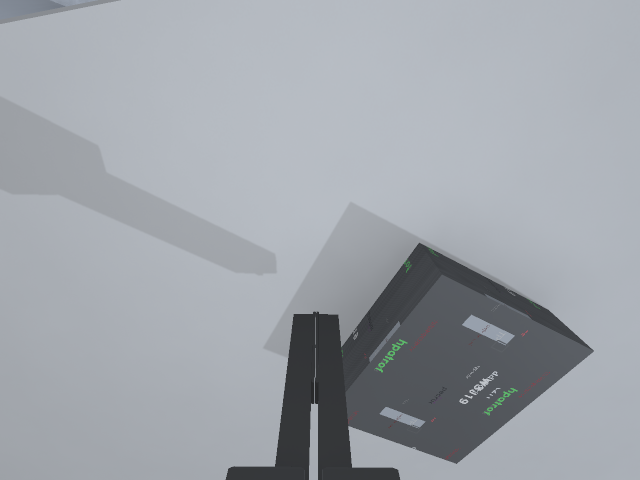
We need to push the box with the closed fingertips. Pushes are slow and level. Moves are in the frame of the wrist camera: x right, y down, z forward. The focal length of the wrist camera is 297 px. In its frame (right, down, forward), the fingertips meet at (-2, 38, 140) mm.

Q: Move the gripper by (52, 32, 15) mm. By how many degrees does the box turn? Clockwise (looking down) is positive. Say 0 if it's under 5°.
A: -10

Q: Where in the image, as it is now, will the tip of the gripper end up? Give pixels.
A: (416, 374)

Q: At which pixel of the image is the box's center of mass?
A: (439, 362)

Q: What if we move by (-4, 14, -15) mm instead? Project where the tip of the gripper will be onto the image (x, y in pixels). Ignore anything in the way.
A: (306, 364)

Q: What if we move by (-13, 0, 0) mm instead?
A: (287, 321)

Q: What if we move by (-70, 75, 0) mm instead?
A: (167, 479)

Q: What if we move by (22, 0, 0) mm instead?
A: (362, 321)

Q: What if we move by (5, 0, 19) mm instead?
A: (324, 311)
